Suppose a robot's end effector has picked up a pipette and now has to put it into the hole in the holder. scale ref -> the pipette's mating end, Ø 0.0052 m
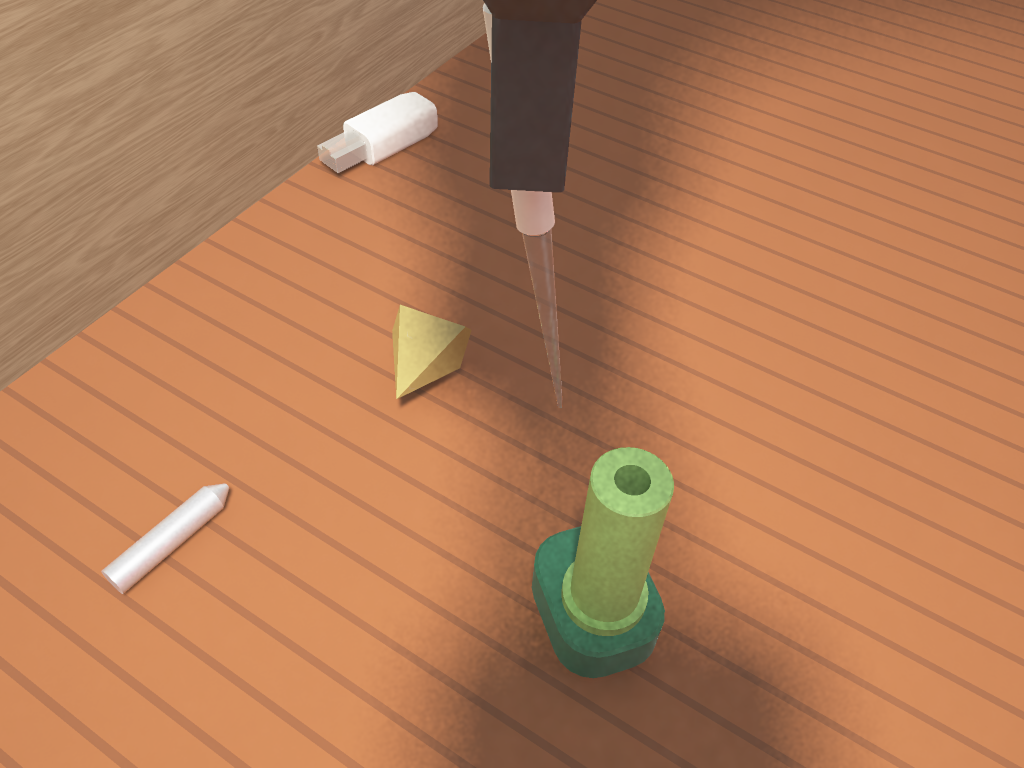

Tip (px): [560, 406]
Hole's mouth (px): [632, 479]
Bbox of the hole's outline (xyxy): [614, 464, 650, 495]
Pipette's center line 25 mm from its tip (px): [548, 319]
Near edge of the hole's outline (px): [630, 495]
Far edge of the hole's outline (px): [634, 465]
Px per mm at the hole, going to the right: 5.0
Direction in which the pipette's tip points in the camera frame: [0.13, 0.69, 0.72]
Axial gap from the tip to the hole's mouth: 2.2 mm
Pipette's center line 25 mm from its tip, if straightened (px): [570, 324]
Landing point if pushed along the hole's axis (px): [559, 412]
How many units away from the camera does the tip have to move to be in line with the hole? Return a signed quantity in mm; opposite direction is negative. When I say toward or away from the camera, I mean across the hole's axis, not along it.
-13.6
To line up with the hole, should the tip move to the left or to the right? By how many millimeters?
Right, 17.3 mm
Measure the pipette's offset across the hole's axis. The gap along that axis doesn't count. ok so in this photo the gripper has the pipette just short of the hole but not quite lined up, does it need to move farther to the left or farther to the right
farther to the right
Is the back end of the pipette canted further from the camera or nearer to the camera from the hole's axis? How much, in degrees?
Further, 2 degrees
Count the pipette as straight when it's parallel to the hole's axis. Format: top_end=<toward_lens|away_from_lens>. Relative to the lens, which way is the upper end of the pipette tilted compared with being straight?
top_end=away_from_lens
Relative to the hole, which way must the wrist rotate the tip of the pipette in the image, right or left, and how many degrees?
Left, 10 degrees
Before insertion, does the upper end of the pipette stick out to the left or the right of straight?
left
